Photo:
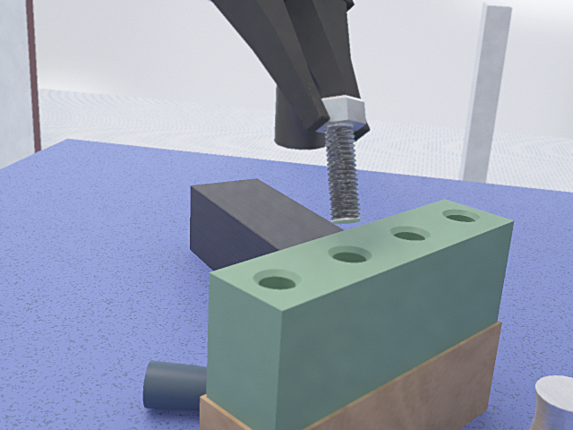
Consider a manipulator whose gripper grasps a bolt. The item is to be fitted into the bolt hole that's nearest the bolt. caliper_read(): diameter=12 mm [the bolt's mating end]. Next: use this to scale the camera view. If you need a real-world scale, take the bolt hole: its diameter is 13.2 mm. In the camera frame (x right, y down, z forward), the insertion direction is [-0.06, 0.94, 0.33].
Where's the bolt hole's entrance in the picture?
(349, 254)
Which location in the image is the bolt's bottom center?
(346, 222)
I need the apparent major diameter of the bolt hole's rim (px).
34 px
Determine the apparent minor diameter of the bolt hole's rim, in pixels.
13 px
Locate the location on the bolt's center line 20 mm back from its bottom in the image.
(342, 170)
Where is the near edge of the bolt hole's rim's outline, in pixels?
(349, 260)
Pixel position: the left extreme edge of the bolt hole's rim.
(332, 252)
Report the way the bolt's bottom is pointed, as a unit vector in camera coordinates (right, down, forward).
[0.06, 0.99, -0.14]
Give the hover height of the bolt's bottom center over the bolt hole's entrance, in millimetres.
12.2 mm
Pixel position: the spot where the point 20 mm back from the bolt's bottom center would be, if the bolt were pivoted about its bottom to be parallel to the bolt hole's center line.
(350, 171)
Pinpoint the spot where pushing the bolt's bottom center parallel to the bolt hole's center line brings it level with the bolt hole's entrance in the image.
(343, 251)
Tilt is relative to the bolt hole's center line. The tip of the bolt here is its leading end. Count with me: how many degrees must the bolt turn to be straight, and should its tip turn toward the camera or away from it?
27 degrees, away from the camera.
